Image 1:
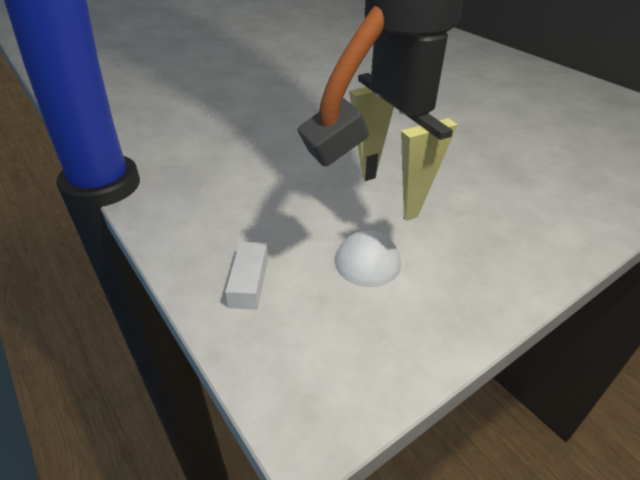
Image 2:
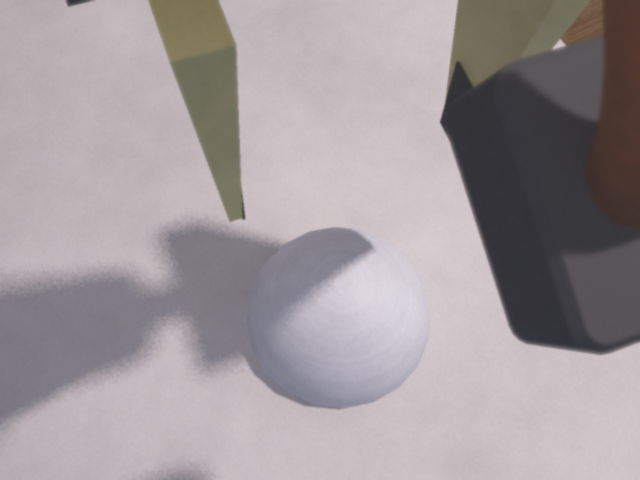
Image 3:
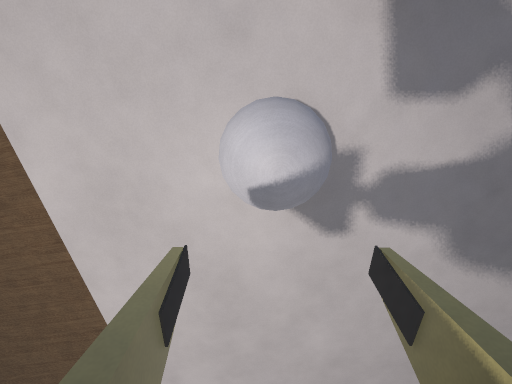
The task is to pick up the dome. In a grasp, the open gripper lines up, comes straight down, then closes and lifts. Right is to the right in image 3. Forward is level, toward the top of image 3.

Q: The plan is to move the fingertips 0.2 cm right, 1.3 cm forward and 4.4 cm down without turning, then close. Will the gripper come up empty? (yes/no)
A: yes

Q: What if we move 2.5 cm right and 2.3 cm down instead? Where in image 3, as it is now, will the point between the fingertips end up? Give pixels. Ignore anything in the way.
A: [334, 224]

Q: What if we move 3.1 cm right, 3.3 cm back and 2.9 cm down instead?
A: [335, 276]

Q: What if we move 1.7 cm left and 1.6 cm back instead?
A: [231, 294]

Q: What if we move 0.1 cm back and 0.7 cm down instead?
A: [278, 248]

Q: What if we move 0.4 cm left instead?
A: [268, 259]
